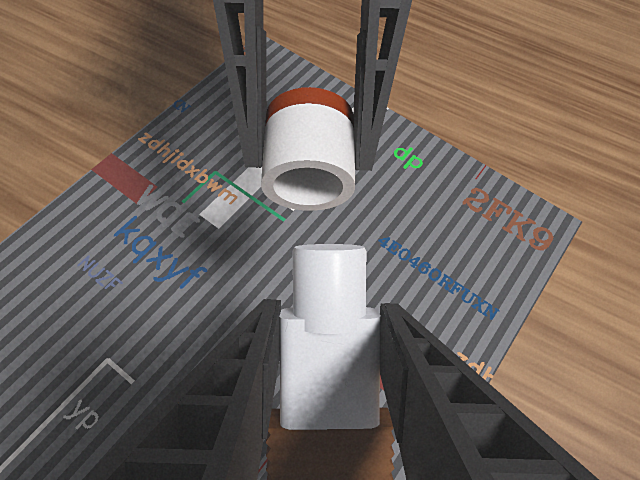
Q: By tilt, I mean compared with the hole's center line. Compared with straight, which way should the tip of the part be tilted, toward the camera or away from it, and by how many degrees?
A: Away from the camera, 31°
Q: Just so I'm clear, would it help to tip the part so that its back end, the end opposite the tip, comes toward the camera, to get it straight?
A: Yes
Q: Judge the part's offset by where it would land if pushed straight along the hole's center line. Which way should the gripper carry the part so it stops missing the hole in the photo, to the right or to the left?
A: It should carry it to the left.
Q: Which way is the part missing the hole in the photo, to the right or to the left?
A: It's missing it to the right.
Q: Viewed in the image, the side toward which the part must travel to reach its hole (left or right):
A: Left
